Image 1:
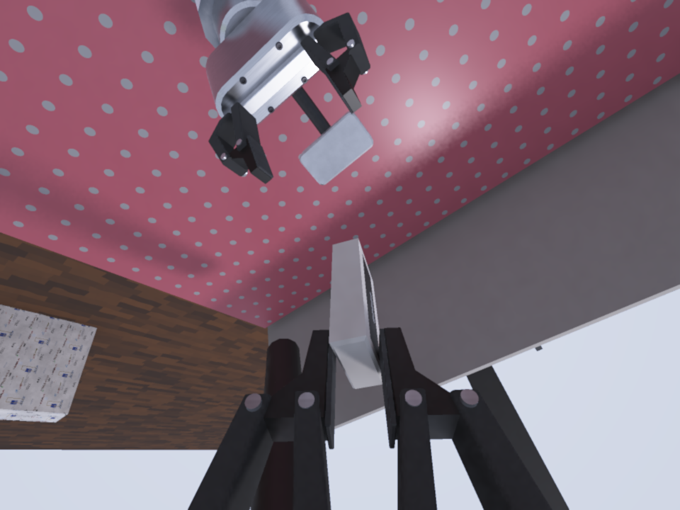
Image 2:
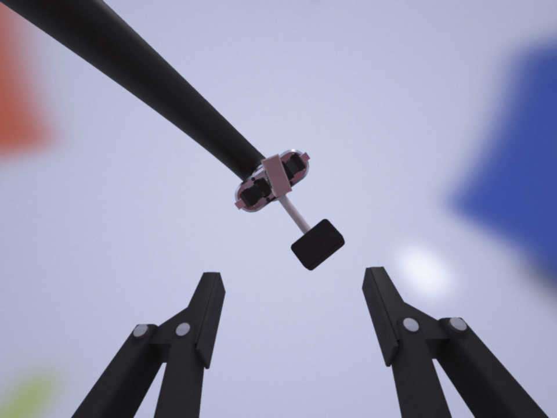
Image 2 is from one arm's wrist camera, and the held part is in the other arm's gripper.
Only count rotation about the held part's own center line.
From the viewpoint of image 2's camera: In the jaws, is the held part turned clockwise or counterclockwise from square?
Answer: Clockwise

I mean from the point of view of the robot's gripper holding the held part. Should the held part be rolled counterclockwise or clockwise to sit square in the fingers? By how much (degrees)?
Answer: 14° clockwise

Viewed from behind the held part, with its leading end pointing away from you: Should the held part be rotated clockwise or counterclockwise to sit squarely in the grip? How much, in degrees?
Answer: 14° clockwise

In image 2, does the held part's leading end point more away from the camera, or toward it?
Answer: Toward

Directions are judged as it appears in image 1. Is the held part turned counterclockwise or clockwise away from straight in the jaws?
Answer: Counterclockwise
